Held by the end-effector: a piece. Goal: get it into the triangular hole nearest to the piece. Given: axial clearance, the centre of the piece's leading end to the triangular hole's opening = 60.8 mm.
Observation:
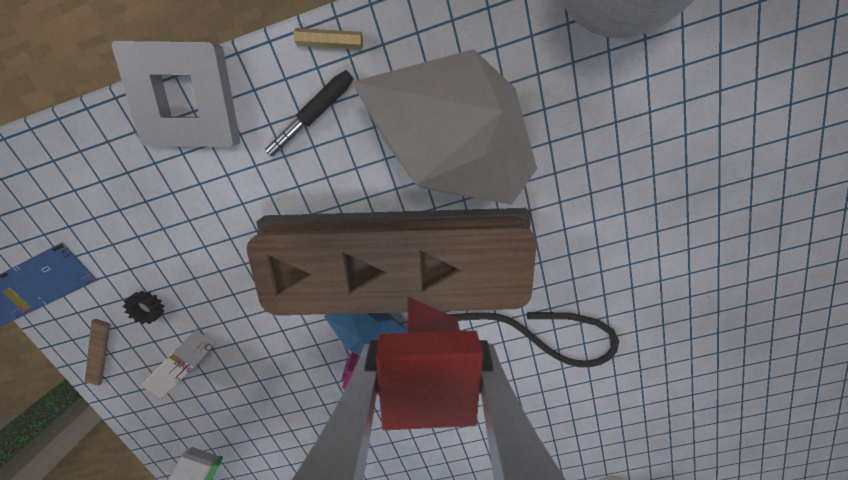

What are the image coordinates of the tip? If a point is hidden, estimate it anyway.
(424,319)
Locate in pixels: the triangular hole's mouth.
(434,271)
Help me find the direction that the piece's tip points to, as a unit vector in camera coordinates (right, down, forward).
[-0.05, -0.42, 0.90]
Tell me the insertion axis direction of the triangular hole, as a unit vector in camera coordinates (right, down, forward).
[0.00, -0.39, 0.92]
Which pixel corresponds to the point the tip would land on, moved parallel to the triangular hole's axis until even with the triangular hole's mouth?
(425,258)
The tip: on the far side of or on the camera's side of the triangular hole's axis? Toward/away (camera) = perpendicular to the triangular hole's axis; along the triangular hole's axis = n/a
Camera's side
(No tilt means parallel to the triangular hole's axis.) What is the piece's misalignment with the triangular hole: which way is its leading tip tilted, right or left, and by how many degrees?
Left, 3 degrees
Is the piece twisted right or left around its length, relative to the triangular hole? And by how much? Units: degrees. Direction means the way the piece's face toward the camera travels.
2° right
